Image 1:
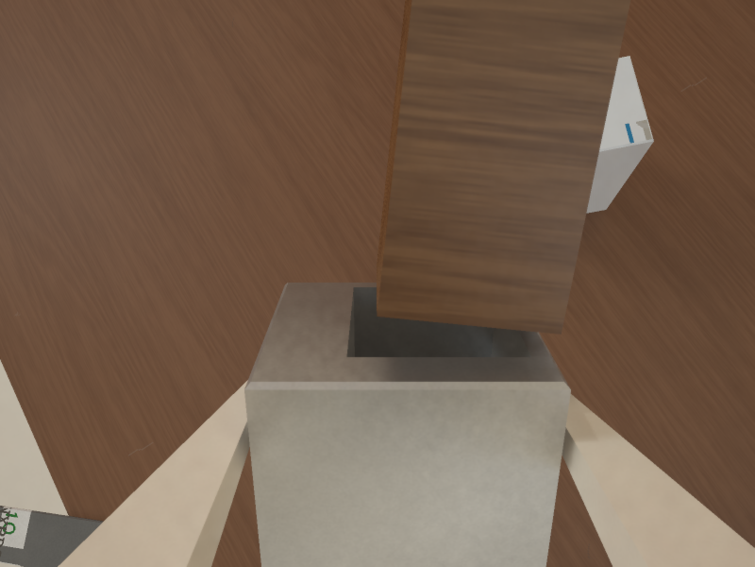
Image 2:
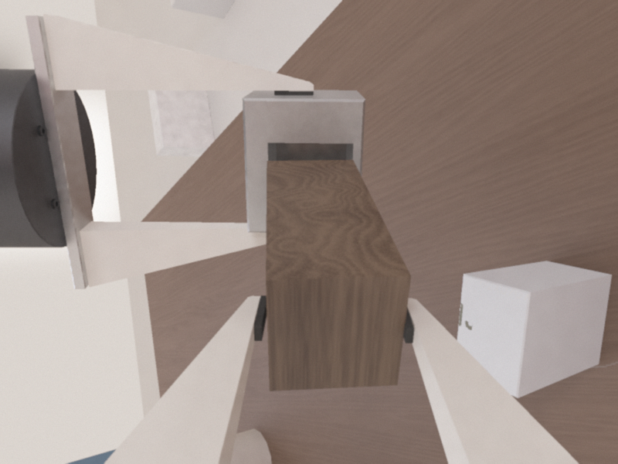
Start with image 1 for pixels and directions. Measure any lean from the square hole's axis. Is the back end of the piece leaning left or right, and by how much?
Right, 5.3°

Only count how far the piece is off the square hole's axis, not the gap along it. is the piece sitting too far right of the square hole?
yes

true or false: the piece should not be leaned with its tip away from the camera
false

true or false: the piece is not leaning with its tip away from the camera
true

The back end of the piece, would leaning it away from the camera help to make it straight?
No
